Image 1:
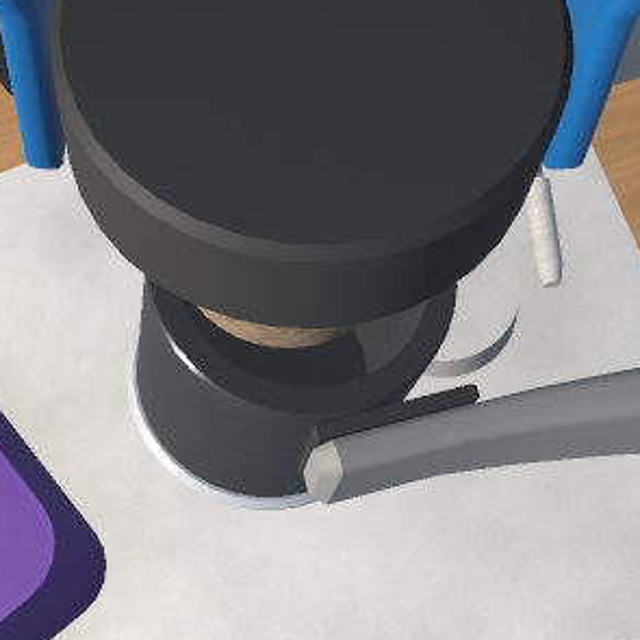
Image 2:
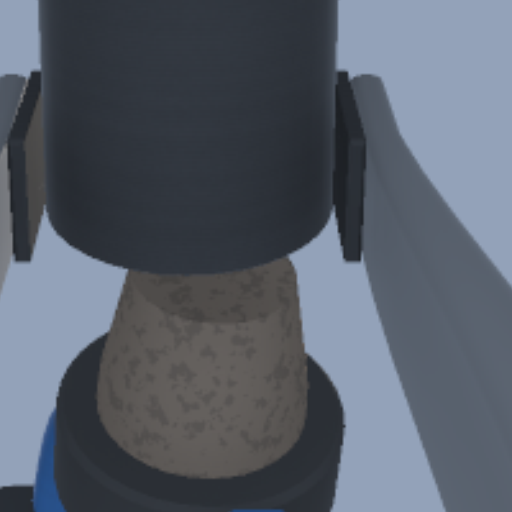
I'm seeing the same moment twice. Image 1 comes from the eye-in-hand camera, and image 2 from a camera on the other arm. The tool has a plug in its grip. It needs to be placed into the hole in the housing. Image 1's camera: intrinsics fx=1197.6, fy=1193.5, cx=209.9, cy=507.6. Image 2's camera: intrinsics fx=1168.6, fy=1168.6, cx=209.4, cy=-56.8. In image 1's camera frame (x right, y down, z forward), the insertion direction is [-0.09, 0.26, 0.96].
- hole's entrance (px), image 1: (303, 268)
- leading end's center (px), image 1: (286, 249)
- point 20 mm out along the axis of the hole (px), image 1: (334, 186)
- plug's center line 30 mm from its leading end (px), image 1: (306, 75)
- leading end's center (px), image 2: (213, 270)
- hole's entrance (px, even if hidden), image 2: (189, 201)
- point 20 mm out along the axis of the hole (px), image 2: (190, 327)
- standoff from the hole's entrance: 14 mm
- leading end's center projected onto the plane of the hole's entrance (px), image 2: (213, 183)
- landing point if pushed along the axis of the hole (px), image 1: (268, 302)

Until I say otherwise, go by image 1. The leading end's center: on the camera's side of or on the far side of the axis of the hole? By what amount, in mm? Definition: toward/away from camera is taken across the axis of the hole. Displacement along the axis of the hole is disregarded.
camera's side, 6 mm

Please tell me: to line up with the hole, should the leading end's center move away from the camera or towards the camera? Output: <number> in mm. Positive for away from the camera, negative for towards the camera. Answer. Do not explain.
6

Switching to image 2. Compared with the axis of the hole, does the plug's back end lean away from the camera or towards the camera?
away

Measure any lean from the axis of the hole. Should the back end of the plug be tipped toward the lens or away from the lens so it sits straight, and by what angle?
Toward the lens, 4°
